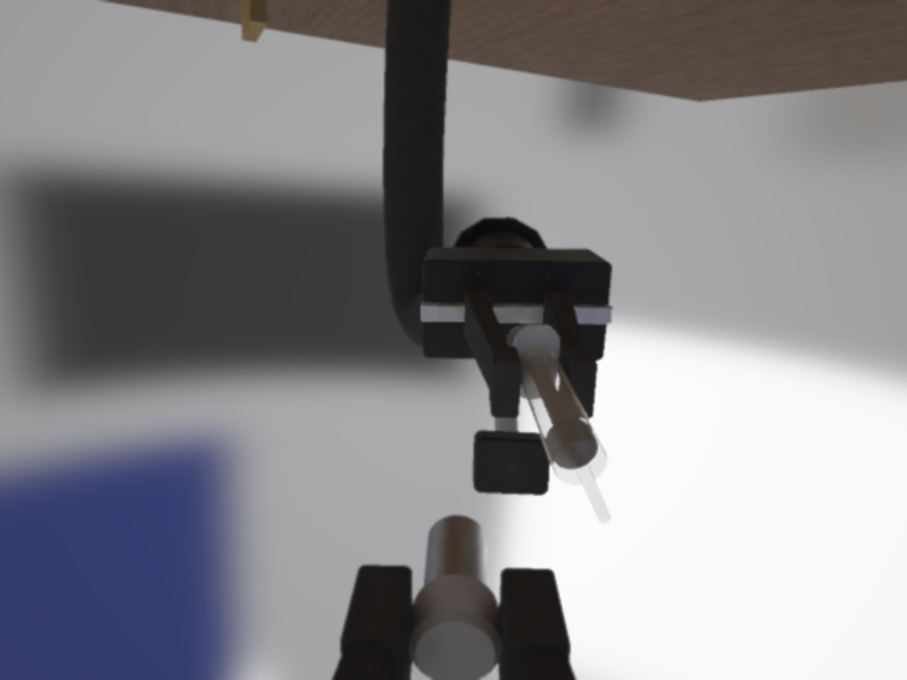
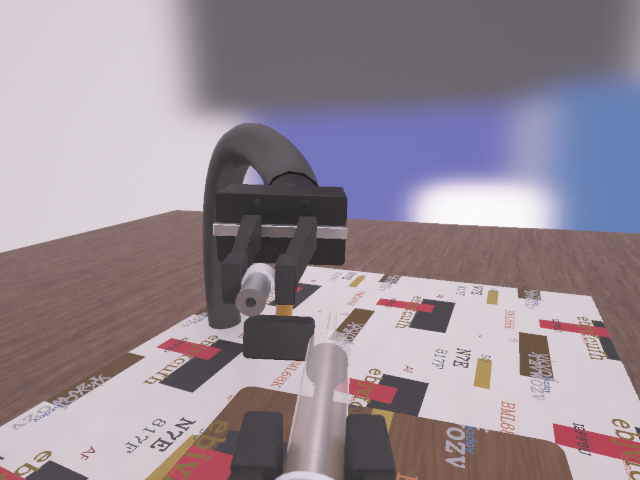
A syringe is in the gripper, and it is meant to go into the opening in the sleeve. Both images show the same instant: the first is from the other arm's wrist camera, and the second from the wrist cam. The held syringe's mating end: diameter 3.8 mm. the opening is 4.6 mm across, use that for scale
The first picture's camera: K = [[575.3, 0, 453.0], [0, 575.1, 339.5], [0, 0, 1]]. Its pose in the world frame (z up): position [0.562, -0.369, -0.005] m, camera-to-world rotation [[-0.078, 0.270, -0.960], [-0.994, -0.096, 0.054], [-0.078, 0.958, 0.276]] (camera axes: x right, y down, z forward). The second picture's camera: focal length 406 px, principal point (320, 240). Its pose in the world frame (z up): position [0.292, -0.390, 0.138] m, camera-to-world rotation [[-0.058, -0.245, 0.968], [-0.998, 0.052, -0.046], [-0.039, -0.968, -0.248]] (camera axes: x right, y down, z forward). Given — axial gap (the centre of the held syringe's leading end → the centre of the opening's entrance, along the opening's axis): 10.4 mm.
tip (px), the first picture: (605, 518)
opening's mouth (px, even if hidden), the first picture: (456, 540)
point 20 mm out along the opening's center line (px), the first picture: (457, 490)
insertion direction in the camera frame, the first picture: [-0.01, 0.29, -0.96]
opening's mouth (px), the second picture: (250, 302)
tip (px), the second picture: (333, 313)
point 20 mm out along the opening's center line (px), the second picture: (241, 324)
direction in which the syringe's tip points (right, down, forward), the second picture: [0.10, -0.39, 0.92]
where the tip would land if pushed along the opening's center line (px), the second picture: (332, 302)
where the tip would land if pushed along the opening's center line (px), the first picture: (616, 547)

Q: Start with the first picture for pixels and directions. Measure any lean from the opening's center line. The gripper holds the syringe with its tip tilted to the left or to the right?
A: The tip is tilted to the right.

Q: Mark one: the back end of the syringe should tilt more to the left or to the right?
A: right

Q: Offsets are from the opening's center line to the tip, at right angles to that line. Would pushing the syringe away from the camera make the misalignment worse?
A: Yes

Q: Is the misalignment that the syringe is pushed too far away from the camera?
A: Yes

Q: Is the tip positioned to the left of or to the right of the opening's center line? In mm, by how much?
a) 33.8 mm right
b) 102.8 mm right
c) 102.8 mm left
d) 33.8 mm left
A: a

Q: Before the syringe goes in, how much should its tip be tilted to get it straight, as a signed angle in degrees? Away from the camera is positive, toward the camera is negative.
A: -8.5°

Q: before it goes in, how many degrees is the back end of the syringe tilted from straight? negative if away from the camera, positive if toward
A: +8.5°

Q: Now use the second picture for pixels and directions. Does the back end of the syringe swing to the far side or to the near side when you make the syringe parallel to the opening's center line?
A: near side

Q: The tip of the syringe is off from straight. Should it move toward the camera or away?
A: away
